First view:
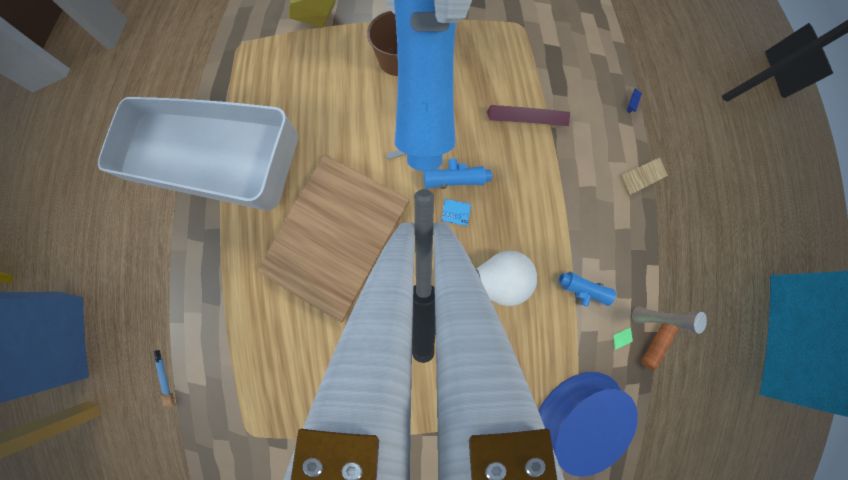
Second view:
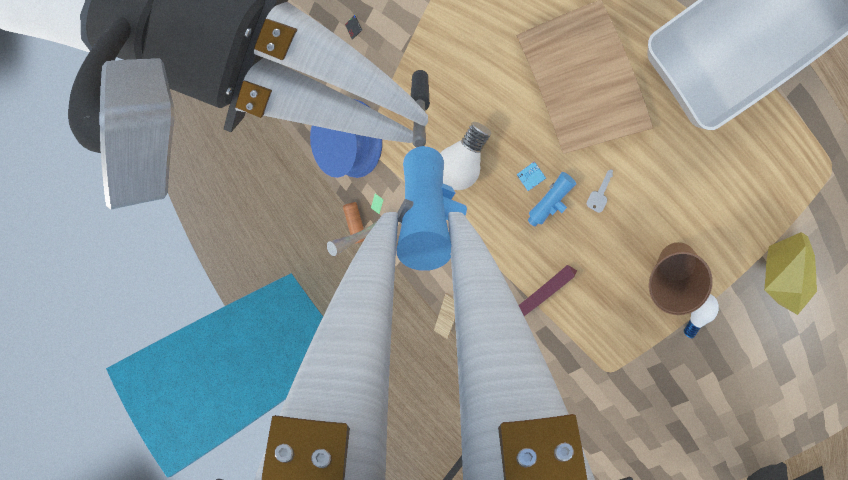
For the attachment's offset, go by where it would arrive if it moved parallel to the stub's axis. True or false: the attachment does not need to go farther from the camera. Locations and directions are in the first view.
True

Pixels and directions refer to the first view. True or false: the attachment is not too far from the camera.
False

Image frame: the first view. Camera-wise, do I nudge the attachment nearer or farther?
nearer
